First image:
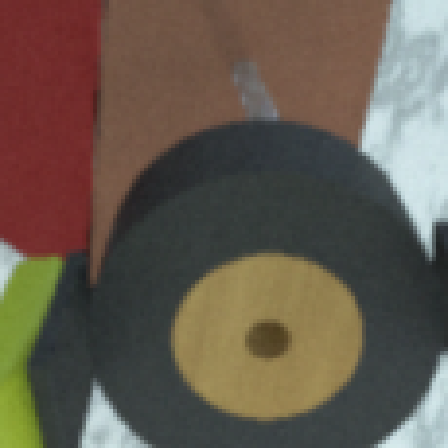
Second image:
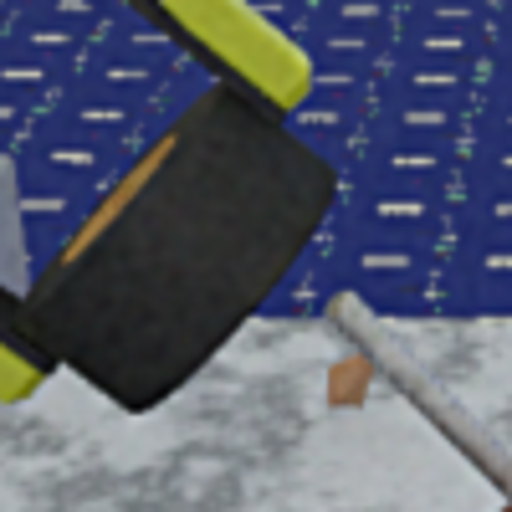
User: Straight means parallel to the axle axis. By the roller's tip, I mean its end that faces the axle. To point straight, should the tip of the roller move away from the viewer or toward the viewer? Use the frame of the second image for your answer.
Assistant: away
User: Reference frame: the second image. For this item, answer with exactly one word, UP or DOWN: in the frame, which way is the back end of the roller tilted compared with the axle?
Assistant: DOWN
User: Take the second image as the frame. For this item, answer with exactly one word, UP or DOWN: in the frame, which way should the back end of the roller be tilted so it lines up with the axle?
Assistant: UP
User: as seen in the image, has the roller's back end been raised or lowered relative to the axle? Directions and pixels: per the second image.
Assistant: it's been lowered.
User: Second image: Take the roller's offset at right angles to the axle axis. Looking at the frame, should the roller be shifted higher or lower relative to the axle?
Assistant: Higher
